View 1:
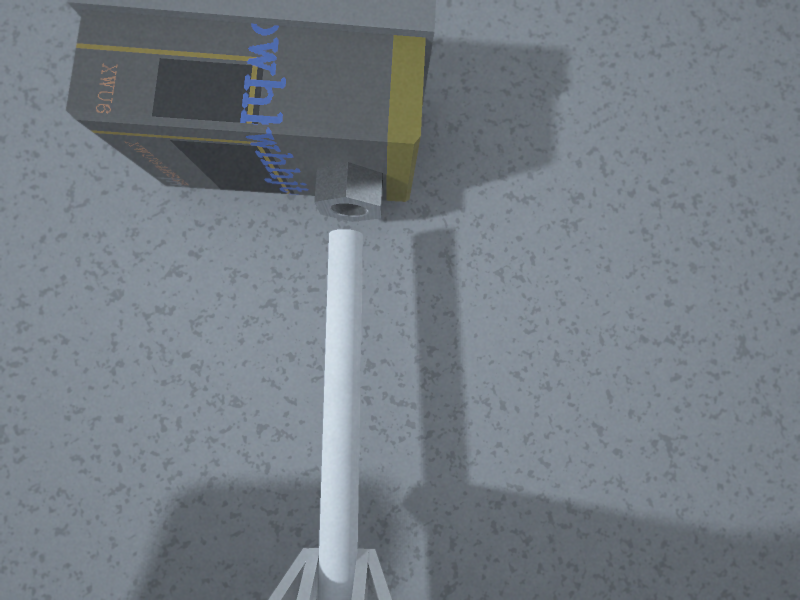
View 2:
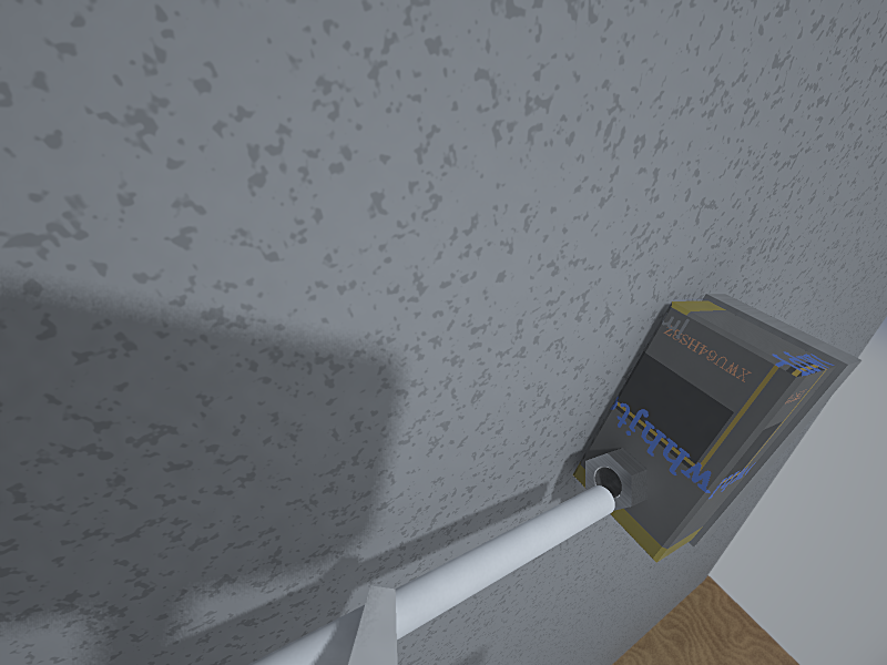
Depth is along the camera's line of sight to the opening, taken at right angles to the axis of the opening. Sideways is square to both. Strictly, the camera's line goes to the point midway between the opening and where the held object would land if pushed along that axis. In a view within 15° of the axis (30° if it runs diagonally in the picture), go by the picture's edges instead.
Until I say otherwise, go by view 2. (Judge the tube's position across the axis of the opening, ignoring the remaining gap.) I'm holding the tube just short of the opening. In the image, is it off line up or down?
down
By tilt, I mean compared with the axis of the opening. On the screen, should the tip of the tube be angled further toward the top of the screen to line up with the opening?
No
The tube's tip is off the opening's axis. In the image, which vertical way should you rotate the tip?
Down
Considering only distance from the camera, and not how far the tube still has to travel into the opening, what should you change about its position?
Move it farther from the camera
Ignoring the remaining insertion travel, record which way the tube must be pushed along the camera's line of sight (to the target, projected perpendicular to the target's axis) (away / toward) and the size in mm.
Away, 1.7 mm
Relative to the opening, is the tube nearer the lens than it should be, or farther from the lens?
Nearer
